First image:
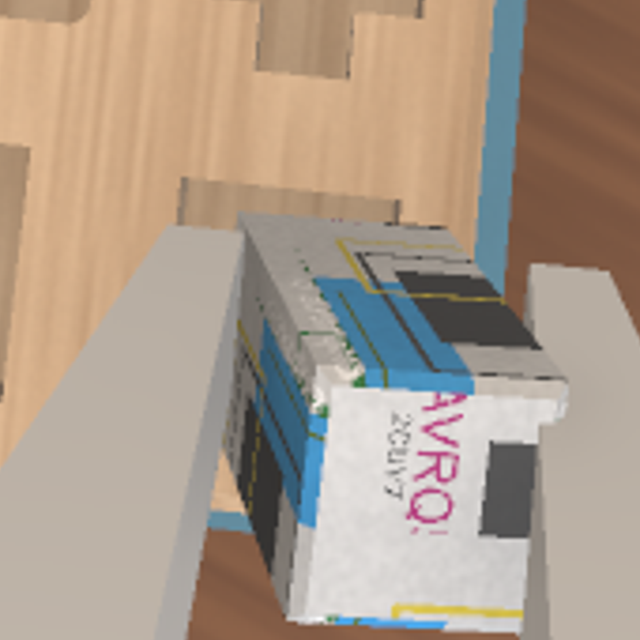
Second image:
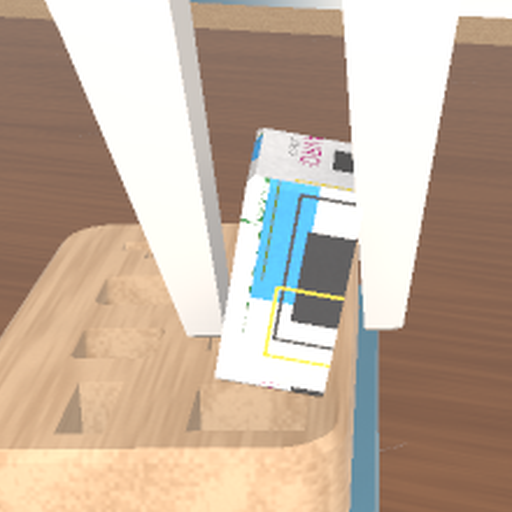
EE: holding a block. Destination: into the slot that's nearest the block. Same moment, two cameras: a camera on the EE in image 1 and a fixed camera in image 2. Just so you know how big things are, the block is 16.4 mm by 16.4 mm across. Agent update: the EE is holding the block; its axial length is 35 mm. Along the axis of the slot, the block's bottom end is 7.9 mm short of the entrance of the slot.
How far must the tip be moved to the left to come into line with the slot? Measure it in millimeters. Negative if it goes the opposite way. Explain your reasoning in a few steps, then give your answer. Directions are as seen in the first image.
Tip at (327, 320), slot at (280, 302)
Gap along the axis ≈ 7.9 mm
Pushed straight in, it lands at (327, 311)
Its miss has a component of 47.0 px to the right
Scale that way ≈ 12.45 px/mm
Offset = 47.0 / 12.45 = 3.8 mm
Answer: +3.8
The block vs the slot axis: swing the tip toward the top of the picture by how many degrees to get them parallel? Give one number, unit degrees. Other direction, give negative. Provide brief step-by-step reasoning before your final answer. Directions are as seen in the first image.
Tip at (327, 320)
30 mm back along its center line: (414, 474)
If it were straight, that would be at (331, 360)
The difference has a component of 117.0 px toward the bottom of the picture
At about 16.14 px/mm, that's 117.0 / 16.14 = 7.2 mm
Its back end leans asin(7.2 / 30) = 14° that way, so its tip points toward the top of the picture
Answer: -14
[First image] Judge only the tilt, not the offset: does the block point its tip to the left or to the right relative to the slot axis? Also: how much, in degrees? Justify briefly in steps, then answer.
Tip at (327, 320)
30 mm back along its center line: (414, 474)
If it were straight, that would be at (331, 360)
The difference has a component of 81.4 px to the right
At about 15.47 px/mm, that's 81.4 / 15.47 = 5.3 mm
Its back end leans asin(5.3 / 30) = 10° that way, so its tip points to the left
Answer: 10 degrees left
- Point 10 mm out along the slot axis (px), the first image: (278, 312)
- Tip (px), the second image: (272, 360)
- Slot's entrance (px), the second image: (250, 406)
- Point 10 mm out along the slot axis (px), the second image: (247, 346)
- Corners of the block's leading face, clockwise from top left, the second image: (231, 325), (322, 341), (316, 396), (220, 379)
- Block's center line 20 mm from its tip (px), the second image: (293, 250)
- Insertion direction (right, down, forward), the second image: [0.03, 0.94, 0.34]
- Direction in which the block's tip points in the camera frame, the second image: [-0.16, 0.82, 0.55]
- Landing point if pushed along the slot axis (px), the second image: (274, 407)
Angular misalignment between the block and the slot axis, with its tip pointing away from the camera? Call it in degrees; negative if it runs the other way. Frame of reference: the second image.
+14
